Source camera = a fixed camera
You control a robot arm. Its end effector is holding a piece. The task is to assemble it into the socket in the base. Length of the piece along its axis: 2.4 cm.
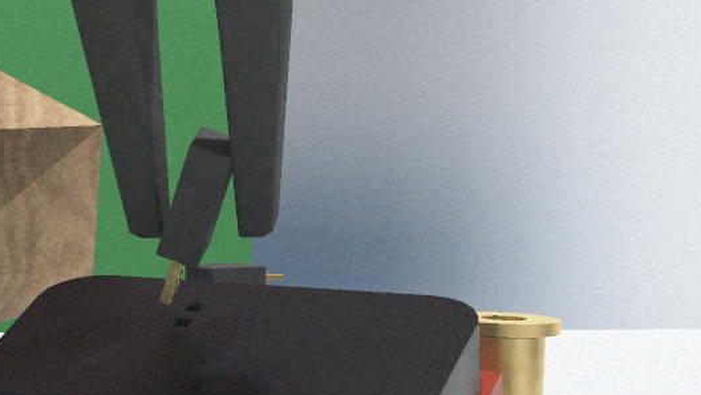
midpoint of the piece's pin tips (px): (168, 296)
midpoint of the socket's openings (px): (187, 314)
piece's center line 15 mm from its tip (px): (198, 200)
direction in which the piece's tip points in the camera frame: [-0.29, 0.90, 0.31]
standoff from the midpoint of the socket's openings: 3.2 mm
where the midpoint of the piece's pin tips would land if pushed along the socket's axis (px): (169, 317)
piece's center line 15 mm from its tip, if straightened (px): (159, 198)
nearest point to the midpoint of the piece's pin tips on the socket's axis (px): (185, 294)

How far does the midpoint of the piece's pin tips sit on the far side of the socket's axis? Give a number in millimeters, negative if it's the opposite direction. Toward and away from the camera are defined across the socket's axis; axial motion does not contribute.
-0.3

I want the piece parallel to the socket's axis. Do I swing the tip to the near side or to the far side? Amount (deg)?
3° to the far side

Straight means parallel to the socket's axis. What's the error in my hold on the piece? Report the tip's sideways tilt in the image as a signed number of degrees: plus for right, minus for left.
-21°

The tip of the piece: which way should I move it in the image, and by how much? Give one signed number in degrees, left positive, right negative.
-21°

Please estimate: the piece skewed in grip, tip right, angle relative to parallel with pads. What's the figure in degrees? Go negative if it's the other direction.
-20

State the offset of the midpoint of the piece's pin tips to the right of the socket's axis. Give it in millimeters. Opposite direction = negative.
-2.5

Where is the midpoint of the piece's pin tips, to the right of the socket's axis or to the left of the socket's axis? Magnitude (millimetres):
2.5 mm left
